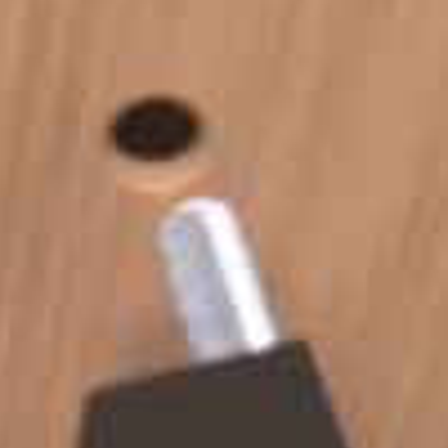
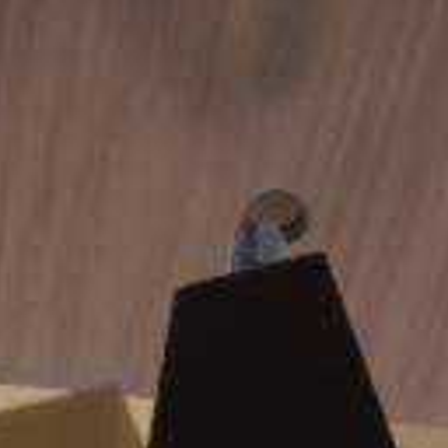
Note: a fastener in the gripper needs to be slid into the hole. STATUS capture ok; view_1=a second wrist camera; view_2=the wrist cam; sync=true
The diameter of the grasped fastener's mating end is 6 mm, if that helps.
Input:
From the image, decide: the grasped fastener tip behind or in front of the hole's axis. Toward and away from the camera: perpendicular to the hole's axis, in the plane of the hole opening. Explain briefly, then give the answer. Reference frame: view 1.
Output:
View 1: tip at (199, 230), hole at (156, 144)
View 2: tip at (258, 242), hole at (275, 217)
Let g be the gap along the axis, d the offset away from view 1's camera, and s the offset to the right in view 1
s ≈ 2.3 mm
In view 1 it looks 6.5 mm out along the axis: 0.5 g + 0.86 d - 0.01 s = 6.5
In view 2 it looks 2.5 mm out along the axis: 0.57 g - 0.82 d - 0.02 s = 2.5
Solving: g = 8.4 mm, d = 2.7 mm
Final answer: behind
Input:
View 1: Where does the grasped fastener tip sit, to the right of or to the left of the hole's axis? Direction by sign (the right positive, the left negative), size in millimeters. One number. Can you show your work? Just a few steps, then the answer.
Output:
Tip at (199, 230), hole at (156, 144)
Gap along the axis ≈ 8.3 mm
Pushed straight in, it lands at (191, 171)
Its miss has a component of 31.0 px to the right
Scale that way ≈ 13.26 px/mm
Offset = 31.0 / 13.26 = 2.3 mm
Final answer: 2.3
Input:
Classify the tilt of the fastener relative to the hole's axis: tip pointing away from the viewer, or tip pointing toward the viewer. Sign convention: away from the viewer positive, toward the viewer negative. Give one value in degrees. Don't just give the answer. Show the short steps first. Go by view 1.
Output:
Tip at (199, 230)
10 mm back along its center line: (227, 321)
If it were straight, that would be at (210, 308)
The difference has a component of 16.6 px away from the viewer
At about 11.87 px/mm, that's 16.6 / 11.87 = 1.4 mm
Its back end leans asin(1.4 / 10) = 8° that way, so its tip points toward the viewer
Final answer: -8
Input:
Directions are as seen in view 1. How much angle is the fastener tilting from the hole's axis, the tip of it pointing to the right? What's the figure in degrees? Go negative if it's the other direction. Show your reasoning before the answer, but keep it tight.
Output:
Tip at (199, 230)
10 mm back along its center line: (227, 321)
If it were straight, that would be at (210, 308)
The difference has a component of 15.3 px to the right
At about 14.57 px/mm, that's 15.3 / 14.57 = 1.1 mm
Its back end leans asin(1.1 / 10) = 6° that way, so its tip points to the left
Final answer: -6
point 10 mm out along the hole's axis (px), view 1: (164, 215)
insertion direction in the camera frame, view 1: [-0.02, -0.60, 0.80]
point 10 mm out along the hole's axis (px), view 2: (282, 268)
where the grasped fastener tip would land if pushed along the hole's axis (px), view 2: (253, 201)
